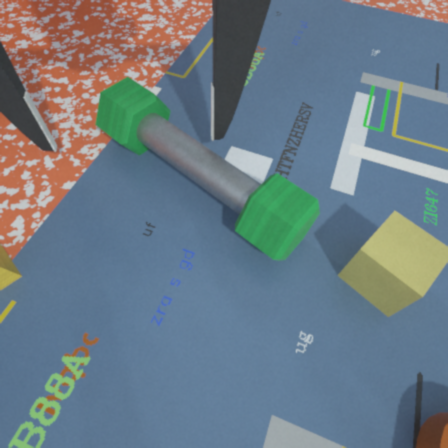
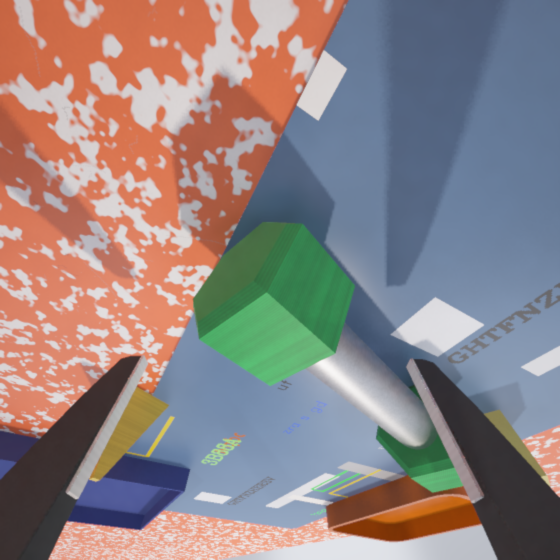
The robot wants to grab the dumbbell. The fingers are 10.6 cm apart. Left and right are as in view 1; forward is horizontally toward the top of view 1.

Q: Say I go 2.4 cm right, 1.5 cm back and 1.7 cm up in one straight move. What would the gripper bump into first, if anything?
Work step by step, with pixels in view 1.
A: Path of the gripper's tip: (135, 143) to (165, 141)
Height above the table: 2.4 cm to 4.1 cm
Nothing is in the way.
Answer: Nothing
